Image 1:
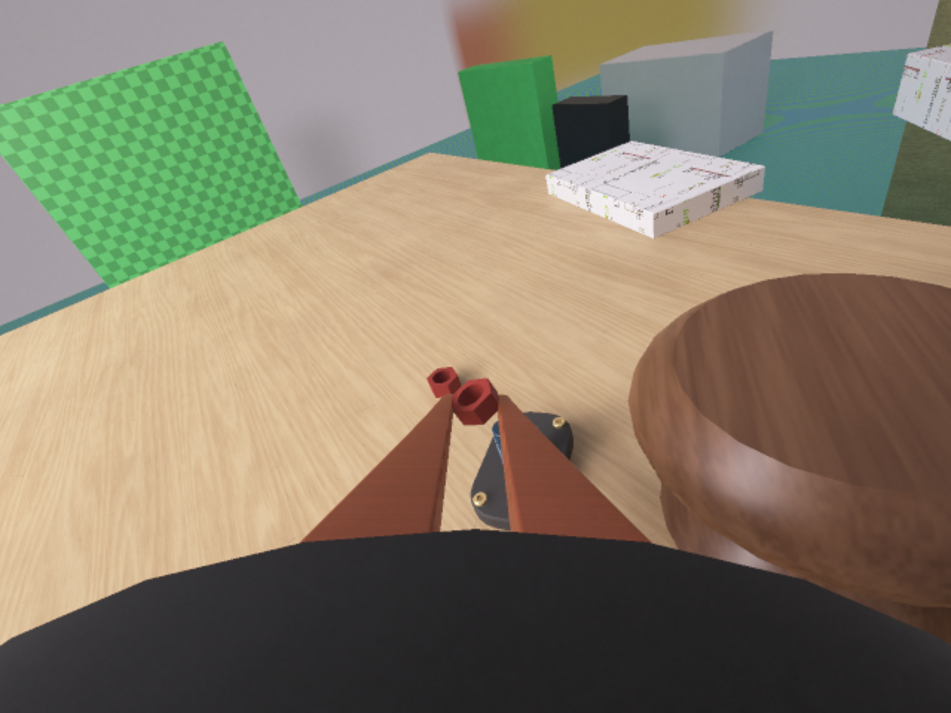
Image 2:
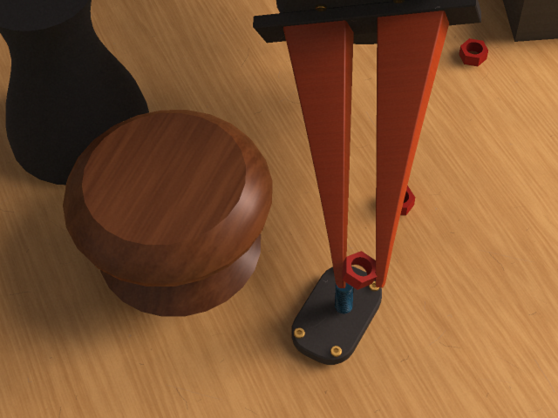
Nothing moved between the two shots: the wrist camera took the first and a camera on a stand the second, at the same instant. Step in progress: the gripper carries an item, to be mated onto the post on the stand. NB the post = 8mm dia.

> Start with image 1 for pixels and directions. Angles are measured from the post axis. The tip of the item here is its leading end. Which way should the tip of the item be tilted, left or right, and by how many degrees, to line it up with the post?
Left, 14.6 degrees
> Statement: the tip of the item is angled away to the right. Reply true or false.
true
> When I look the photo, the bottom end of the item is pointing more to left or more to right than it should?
right
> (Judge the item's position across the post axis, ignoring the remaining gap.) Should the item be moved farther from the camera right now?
No
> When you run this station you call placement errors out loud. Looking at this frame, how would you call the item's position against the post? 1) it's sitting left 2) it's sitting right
1
